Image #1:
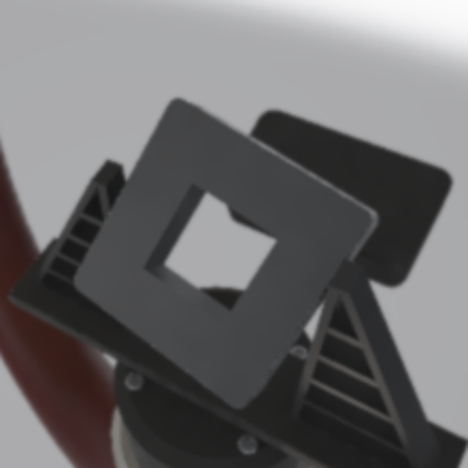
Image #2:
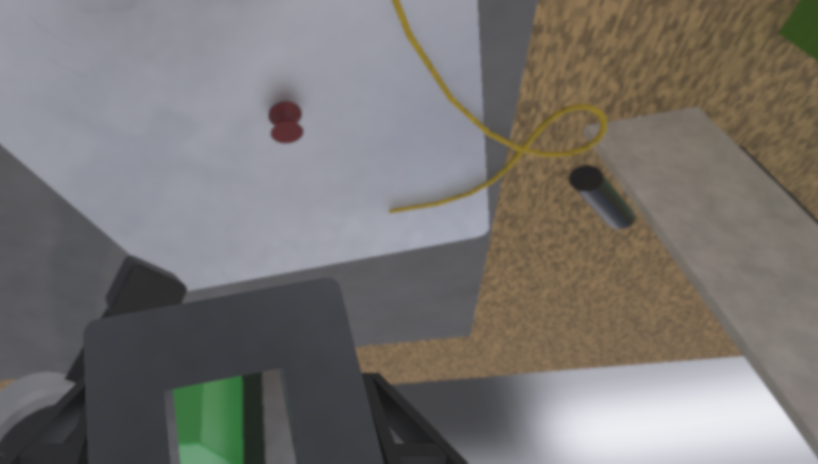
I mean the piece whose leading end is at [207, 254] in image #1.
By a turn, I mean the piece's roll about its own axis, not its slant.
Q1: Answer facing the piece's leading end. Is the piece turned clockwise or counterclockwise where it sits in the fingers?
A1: Clockwise
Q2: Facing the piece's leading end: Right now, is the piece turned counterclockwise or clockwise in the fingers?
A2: Clockwise
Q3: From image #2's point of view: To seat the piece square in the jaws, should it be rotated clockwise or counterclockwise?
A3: Clockwise
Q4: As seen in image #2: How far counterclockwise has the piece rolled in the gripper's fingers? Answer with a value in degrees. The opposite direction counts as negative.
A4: 9.7
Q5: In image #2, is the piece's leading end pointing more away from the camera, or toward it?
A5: Away
